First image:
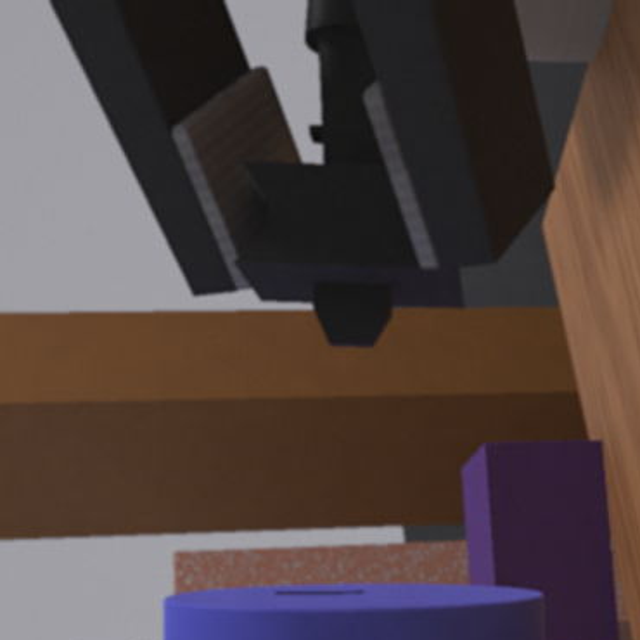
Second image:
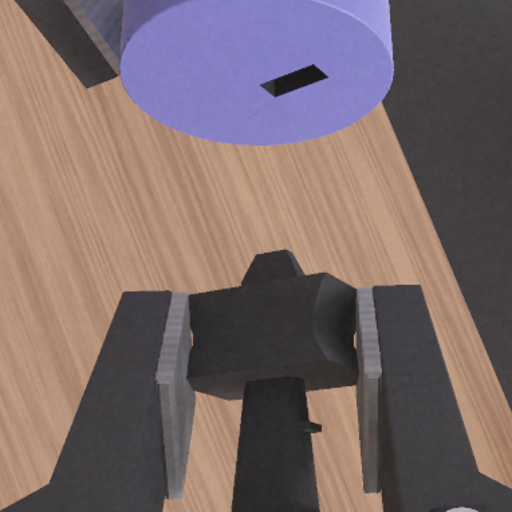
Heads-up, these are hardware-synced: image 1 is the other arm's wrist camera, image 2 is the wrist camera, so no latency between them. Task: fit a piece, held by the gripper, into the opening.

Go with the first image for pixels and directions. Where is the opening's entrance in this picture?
(319, 592)

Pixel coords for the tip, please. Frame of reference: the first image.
(350, 345)

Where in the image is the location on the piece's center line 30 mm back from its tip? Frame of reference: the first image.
(367, 68)

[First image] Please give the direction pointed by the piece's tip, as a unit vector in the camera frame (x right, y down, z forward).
[-0.05, 0.99, -0.11]

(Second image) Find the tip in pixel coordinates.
(274, 253)

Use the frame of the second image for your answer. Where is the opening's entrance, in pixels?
(293, 81)

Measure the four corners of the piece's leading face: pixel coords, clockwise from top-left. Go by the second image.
(255, 254), (286, 249), (292, 252), (261, 257)

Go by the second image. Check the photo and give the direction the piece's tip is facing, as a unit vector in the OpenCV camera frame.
[-0.03, -0.91, 0.41]

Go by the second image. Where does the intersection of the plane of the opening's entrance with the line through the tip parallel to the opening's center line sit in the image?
(273, 88)

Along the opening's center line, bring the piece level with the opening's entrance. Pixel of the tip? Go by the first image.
(353, 592)

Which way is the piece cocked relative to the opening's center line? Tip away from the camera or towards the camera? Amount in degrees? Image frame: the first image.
towards, 6 degrees

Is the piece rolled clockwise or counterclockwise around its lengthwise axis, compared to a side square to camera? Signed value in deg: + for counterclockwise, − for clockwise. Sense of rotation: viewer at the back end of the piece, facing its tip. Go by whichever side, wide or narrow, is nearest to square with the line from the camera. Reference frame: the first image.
-7

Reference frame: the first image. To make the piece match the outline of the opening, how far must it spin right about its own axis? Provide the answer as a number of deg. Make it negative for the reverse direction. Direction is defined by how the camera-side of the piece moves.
6

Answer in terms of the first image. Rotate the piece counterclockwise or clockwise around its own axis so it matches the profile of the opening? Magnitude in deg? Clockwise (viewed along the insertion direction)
counterclockwise, 6 degrees

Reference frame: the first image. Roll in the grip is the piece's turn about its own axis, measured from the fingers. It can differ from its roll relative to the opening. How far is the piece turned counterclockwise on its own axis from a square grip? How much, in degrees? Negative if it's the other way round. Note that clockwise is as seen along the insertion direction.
27

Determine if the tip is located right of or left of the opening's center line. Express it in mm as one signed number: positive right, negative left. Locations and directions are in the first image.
3

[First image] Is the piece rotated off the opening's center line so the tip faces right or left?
left

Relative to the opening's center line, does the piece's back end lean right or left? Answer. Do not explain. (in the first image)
right

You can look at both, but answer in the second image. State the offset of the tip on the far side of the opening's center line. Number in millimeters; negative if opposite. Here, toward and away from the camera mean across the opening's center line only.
2

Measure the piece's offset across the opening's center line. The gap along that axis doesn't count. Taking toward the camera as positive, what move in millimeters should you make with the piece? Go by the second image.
2 mm
